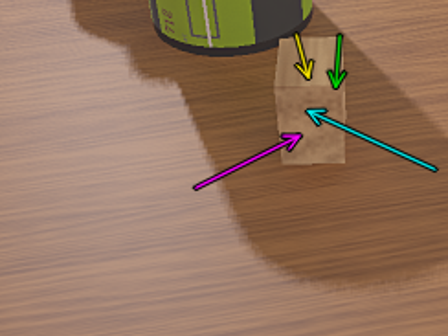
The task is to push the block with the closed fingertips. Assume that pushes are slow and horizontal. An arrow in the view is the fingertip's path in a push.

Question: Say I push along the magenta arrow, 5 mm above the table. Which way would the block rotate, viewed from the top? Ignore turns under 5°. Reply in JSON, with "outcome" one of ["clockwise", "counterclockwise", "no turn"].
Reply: {"outcome": "counterclockwise"}
